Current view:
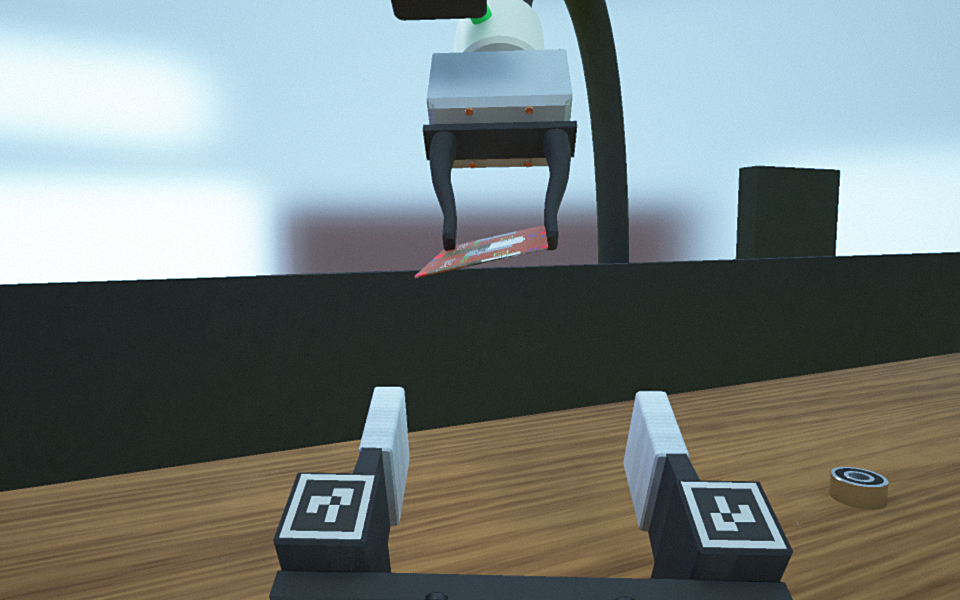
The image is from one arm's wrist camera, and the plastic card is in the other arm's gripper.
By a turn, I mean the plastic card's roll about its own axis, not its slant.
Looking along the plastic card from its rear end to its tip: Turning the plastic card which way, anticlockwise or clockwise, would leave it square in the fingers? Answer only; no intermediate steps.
anticlockwise
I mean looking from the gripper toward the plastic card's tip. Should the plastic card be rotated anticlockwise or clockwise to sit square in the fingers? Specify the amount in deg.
anticlockwise, 12 deg
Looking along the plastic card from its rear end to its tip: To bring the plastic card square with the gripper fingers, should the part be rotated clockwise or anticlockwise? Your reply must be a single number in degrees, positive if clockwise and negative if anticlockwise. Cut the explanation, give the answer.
-12
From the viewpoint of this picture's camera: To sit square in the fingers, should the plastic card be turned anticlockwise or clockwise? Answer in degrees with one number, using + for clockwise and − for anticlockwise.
12
